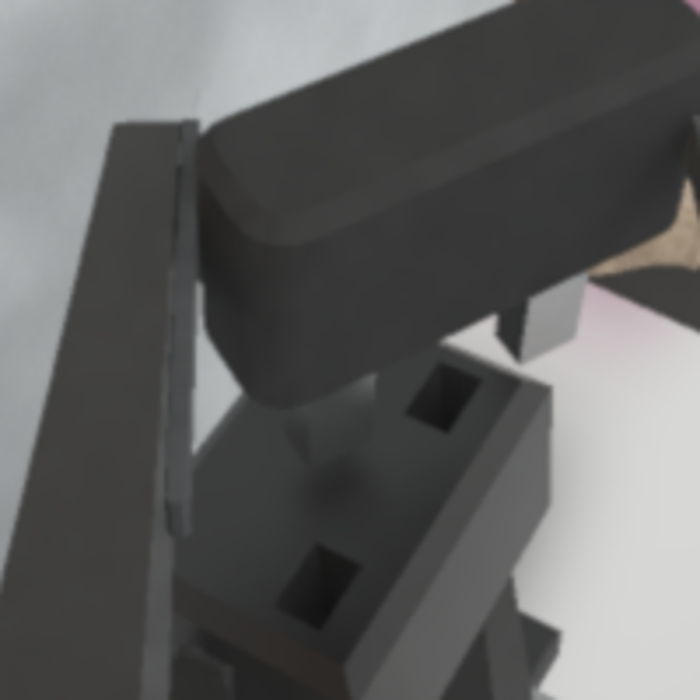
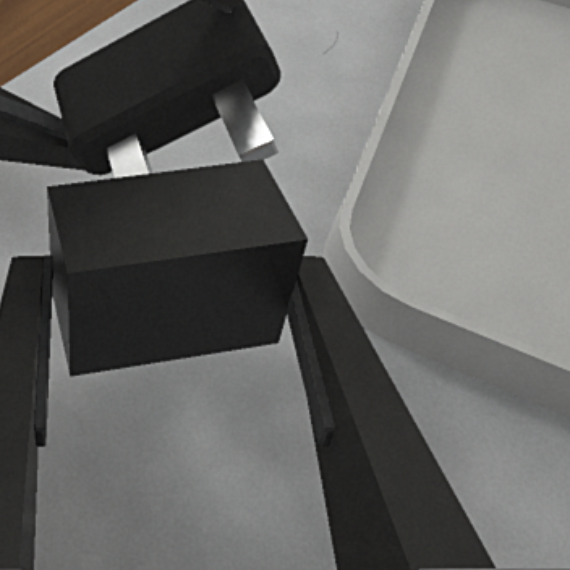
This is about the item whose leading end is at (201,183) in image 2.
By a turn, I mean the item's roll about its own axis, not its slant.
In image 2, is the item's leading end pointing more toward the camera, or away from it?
toward

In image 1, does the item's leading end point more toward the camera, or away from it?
away

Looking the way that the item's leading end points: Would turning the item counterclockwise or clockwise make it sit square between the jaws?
clockwise

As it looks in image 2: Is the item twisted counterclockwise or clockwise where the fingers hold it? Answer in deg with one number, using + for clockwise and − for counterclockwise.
+29

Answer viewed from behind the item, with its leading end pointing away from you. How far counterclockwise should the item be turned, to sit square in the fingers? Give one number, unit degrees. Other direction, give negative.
-29
